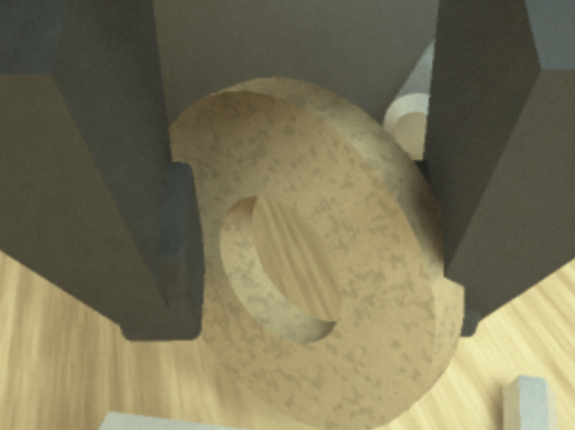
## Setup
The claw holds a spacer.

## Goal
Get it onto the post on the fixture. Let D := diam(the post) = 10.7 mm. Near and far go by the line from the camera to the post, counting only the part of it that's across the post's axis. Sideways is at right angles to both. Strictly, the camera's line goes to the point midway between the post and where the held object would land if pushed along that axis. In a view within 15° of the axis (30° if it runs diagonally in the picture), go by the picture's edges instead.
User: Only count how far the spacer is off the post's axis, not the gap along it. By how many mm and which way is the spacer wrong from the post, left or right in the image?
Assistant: 4.0 mm left
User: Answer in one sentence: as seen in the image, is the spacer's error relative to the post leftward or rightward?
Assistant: Its error is leftward.
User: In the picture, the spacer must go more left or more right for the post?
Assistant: More right
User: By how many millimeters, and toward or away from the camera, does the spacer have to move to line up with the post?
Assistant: 4.5 mm away from the camera.
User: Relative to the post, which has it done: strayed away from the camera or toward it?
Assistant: toward
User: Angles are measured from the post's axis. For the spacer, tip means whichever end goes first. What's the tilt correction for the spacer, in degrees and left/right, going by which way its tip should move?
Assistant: 20° left
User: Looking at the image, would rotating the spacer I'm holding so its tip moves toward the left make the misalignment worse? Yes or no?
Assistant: No
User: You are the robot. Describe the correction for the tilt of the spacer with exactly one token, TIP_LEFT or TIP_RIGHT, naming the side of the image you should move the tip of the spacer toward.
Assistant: TIP_LEFT
